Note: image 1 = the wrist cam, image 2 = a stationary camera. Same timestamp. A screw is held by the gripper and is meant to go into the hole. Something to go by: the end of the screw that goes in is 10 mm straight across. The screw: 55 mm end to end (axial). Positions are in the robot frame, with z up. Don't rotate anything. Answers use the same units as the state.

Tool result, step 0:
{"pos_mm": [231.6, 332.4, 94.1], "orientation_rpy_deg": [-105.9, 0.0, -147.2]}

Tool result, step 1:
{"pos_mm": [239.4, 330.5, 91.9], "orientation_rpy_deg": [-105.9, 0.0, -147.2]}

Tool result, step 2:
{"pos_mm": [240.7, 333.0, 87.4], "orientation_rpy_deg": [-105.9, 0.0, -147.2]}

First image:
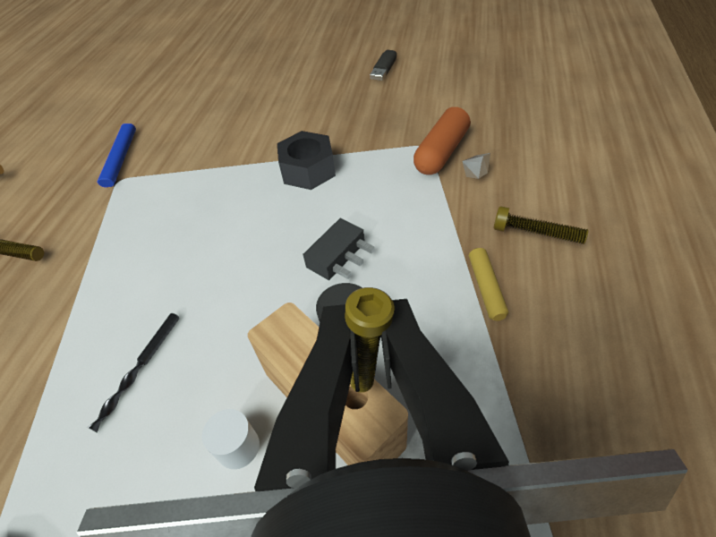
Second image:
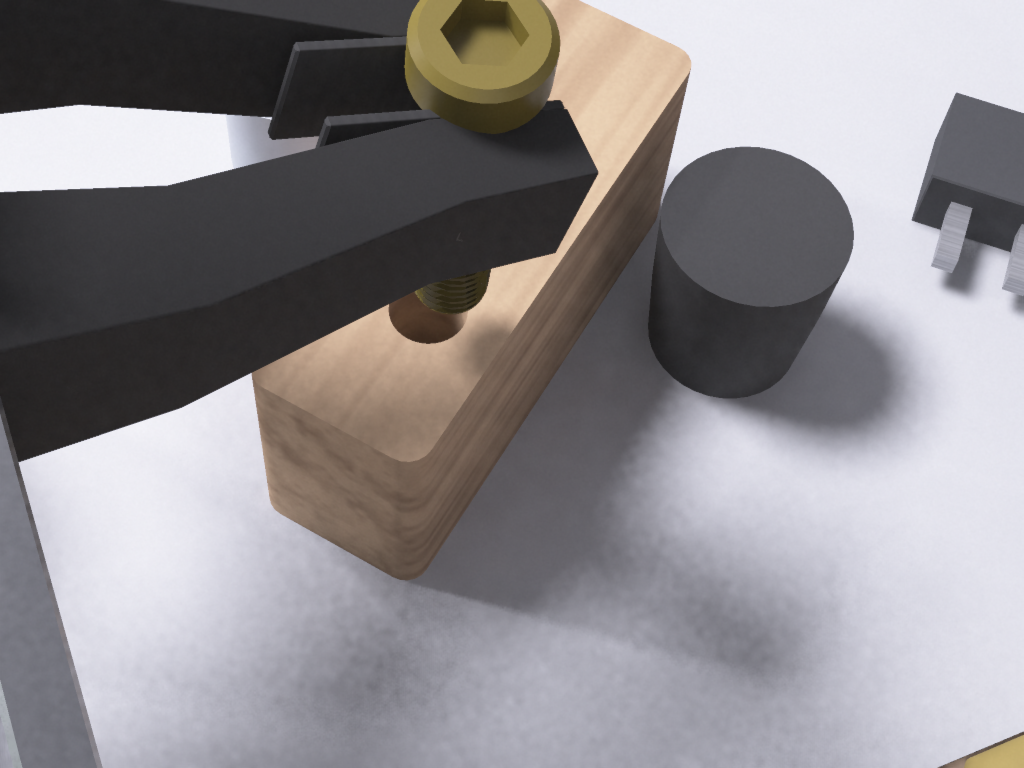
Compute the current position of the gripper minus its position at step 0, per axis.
[9.1, 0.6, -6.7]

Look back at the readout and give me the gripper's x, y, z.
[240.7, 333.0, 87.4]

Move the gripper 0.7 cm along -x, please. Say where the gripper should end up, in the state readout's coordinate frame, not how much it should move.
[233.7, 333.0, 87.4]
